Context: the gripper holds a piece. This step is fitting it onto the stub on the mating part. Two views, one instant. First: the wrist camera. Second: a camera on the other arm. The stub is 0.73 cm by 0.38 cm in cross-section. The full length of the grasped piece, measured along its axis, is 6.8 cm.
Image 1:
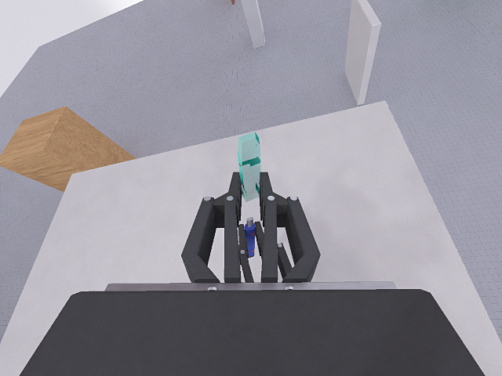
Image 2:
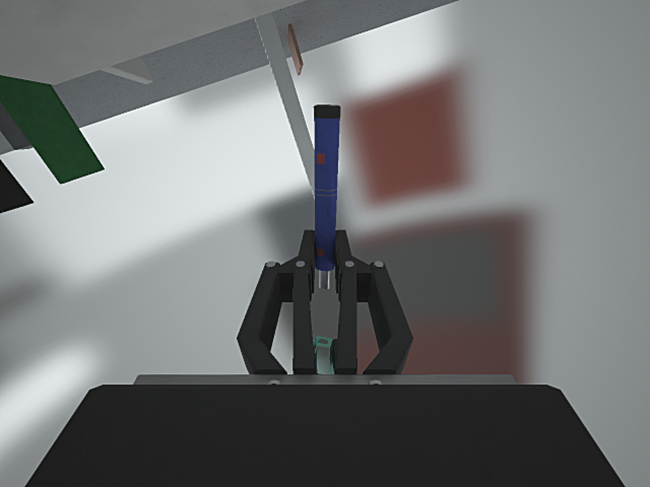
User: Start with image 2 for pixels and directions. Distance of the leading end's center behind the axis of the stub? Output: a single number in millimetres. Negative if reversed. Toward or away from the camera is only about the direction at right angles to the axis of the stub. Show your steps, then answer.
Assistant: Image 2: leading end at (323, 341), stub at (324, 288)
Image 1: leading end at (250, 195), stub at (249, 218)
Let g be the gap along the axis, d the offset away from image 2's camera, and s the offset to the right in image 2
s ≈ -0.4 mm
In image 2 it looks 40.8 mm out along the axis: 0.76 g - 0.65 d = 40.8
In image 1 it looks 20.4 mm out along the axis: 0.47 g + 0.87 d - 0.14 s = 20.4
Solving: g = 50.4 mm, d = -3.8 mm
So: -3.8
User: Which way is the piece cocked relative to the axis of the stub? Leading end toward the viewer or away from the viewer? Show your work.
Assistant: Leading end at (323, 341)
30 mm back along its center line: (323, 367)
If it were straight, that would be at (322, 365)
The difference has a component of 1.9 px toward the viewer
At about 1.09 px/mm, that's 1.9 / 1.09 = 1.7 mm
Its back end leans asin(1.7 / 30) = 3° that way, so its leading end points away from the viewer
So: Away
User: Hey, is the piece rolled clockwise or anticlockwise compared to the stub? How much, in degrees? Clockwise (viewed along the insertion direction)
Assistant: Anticlockwise, 8°
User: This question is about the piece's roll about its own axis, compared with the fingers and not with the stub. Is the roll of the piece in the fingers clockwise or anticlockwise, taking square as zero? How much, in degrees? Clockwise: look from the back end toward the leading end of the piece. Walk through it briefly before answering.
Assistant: Across its leading end, its midline runs from (314, 339) to (331, 343)
Square in the fingers, that would run from (314, 342) to (331, 340)
So it's rolled about 24° anticlockwise
So: Anticlockwise, 24°
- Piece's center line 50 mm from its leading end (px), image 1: (249, 156)
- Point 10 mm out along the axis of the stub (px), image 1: (249, 214)
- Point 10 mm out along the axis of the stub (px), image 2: (324, 298)
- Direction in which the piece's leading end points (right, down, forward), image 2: [-0.01, -0.88, -0.47]
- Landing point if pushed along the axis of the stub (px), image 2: (323, 291)
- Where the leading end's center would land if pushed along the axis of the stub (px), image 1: (250, 221)
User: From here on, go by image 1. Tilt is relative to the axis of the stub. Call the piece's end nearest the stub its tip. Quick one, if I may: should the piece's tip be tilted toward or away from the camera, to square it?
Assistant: Toward
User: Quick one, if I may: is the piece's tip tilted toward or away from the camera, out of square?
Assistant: Away
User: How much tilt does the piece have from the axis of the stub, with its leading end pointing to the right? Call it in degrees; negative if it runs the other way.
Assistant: 1
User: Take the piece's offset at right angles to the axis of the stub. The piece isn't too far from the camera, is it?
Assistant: No, it isn't.
